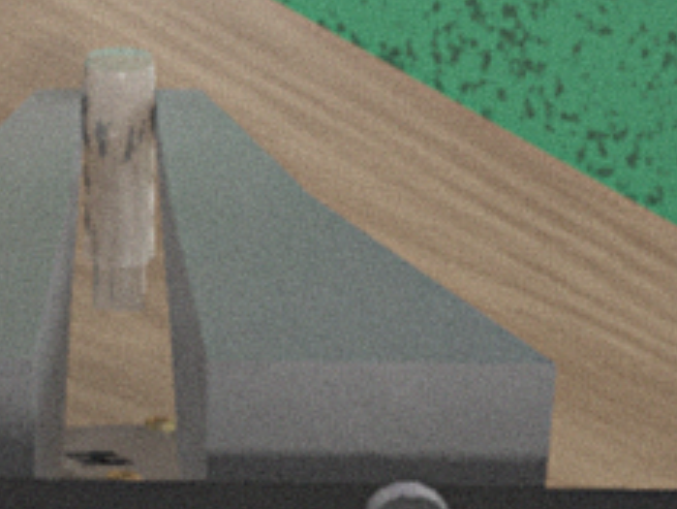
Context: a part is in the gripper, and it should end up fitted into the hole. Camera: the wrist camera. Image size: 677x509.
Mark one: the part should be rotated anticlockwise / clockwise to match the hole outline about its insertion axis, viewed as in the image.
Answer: anticlockwise
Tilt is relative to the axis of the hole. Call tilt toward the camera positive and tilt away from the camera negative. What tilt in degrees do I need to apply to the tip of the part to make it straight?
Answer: +21°
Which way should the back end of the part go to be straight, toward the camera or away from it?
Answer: Away from the camera, by 21°.
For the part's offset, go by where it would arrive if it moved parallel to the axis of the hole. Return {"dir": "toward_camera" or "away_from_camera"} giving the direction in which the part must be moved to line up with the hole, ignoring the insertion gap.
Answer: {"dir": "toward_camera"}
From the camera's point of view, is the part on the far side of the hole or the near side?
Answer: The far side
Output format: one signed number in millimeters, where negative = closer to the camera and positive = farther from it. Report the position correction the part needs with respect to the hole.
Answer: -5.3
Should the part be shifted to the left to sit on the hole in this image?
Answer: Yes
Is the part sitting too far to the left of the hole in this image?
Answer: No
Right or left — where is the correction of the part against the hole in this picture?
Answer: Left
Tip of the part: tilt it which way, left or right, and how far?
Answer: 3° to the left
